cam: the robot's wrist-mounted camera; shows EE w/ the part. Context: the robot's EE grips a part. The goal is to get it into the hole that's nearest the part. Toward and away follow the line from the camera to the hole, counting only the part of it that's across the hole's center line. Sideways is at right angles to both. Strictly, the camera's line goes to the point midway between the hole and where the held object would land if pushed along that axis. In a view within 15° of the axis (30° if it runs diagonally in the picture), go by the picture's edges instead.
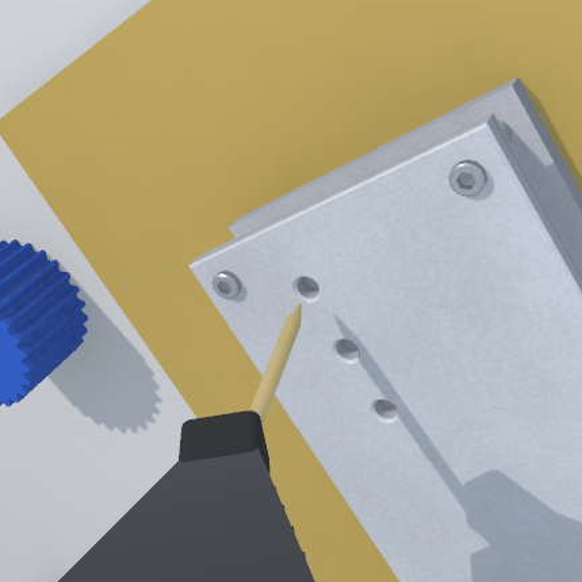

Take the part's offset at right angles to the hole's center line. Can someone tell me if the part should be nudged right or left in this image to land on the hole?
It should be nudged left.

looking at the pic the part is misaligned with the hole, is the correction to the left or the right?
to the left

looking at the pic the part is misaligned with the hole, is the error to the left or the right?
to the right

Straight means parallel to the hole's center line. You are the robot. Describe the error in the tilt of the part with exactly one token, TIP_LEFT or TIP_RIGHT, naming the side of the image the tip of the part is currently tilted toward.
TIP_LEFT

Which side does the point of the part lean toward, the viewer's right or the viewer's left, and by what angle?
The viewer's left, 14°

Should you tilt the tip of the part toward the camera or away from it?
away

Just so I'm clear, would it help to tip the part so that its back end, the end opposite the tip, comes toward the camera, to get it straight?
Yes

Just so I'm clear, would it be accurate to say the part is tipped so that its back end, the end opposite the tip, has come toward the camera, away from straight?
No
